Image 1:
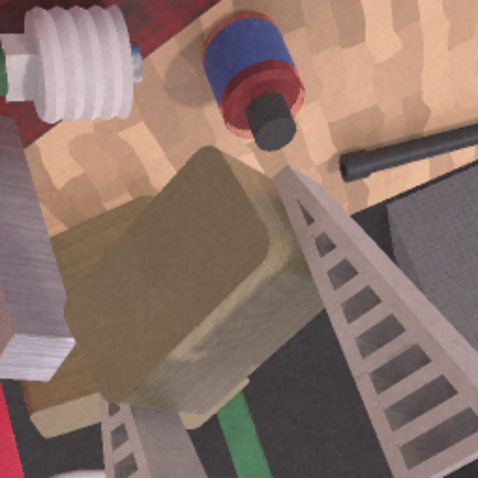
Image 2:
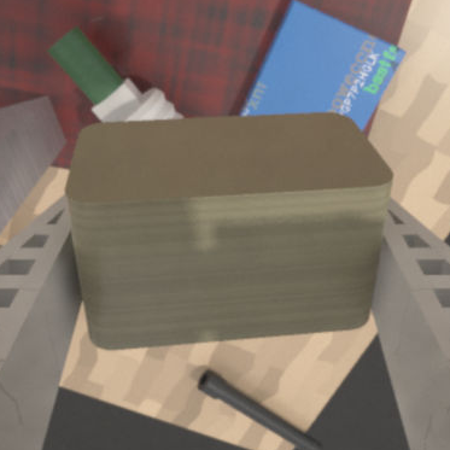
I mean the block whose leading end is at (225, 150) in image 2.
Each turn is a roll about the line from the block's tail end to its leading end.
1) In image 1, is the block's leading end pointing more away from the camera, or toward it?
Toward

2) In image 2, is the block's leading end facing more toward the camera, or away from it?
Toward

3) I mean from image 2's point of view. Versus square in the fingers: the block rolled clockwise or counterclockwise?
Counterclockwise
